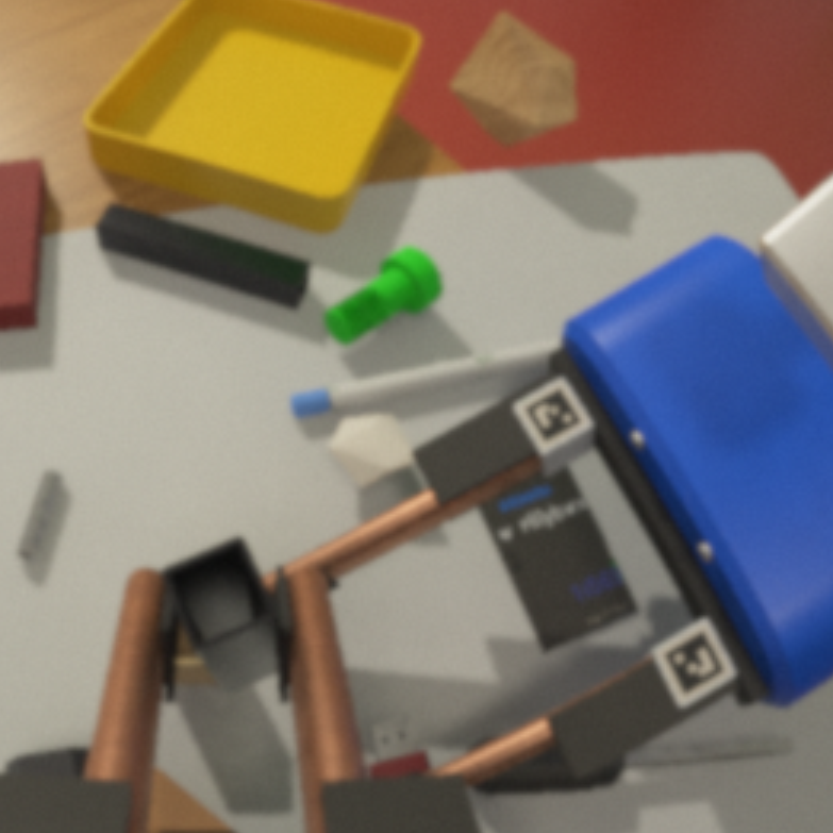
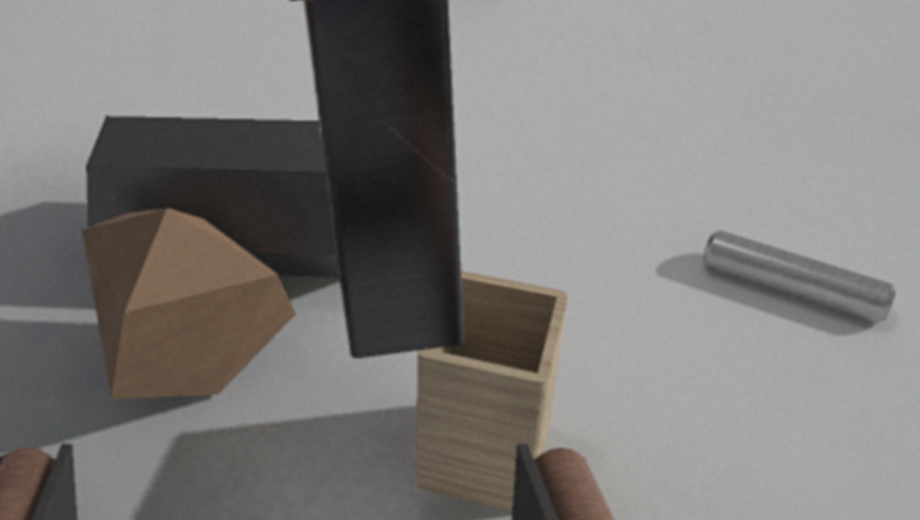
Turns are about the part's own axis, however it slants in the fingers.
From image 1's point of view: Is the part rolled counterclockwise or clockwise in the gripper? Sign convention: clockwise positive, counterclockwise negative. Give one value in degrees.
-24
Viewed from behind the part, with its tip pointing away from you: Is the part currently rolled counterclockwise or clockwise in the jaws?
Counterclockwise
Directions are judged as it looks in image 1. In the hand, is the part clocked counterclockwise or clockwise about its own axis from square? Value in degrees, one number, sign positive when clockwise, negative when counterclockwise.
-24
